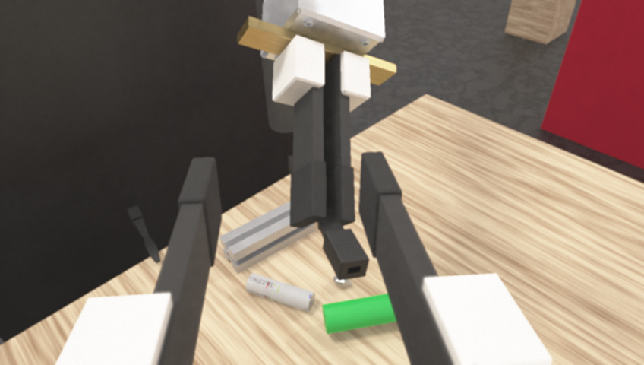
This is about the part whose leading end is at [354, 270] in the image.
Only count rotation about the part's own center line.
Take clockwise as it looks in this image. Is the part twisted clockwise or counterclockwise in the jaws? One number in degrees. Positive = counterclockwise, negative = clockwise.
15

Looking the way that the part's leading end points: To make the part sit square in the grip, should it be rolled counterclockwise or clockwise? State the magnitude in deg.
counterclockwise, 15°

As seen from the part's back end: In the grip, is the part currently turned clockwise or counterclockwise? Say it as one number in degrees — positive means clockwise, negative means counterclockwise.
15

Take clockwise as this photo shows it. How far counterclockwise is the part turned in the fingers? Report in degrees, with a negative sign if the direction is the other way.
15
